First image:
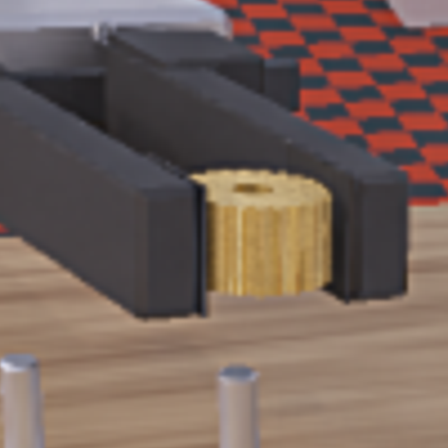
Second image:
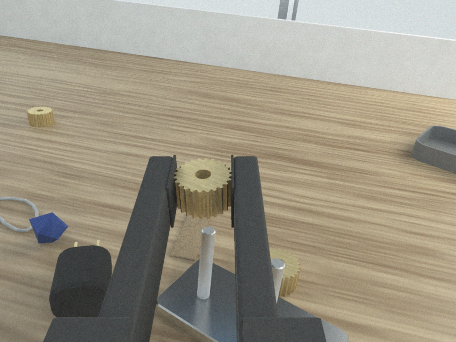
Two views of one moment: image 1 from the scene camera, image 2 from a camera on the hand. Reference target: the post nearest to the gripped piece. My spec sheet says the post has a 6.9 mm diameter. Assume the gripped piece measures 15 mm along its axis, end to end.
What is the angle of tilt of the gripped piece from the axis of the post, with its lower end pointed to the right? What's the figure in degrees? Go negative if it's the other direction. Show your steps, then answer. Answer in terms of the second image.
Lower end at (204,200)
10 mm back along its center line: (203,183)
If it were straight, that would be at (205,182)
The difference has a component of 1.9 px to the left
At about 2.17 px/mm, that's 1.9 / 2.17 = 0.9 mm
Its rear end leans asin(0.9 / 10) = 5° that way, so its lower end points to the right
So: 5
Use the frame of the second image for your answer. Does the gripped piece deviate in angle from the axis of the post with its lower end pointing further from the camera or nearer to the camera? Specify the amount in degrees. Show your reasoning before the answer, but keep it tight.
If it were straight, the gripped piece would be seen about 57° from end-on
It's seen about 51° from end-on
Its rear end leans 57 - 51 = 6° nearer to the camera, so its lower end points further from the camera
So: 6° further
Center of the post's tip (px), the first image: (237,372)
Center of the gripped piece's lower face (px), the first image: (252,275)
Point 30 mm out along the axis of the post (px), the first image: (232,211)
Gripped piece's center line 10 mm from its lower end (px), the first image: (252,219)
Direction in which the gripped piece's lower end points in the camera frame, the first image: [-0.08, 0.91, 0.40]
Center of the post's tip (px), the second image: (208,230)
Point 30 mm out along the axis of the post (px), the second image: (213,178)
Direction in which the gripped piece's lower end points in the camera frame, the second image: [0.00, 0.82, 0.57]
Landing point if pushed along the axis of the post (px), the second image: (202,229)
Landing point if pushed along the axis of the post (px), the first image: (254,368)
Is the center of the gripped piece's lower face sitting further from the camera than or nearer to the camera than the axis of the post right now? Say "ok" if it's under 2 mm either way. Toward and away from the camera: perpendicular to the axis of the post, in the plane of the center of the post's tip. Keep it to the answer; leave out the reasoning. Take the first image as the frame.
ok
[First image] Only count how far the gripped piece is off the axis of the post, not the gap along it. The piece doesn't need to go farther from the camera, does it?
No, it doesn't.
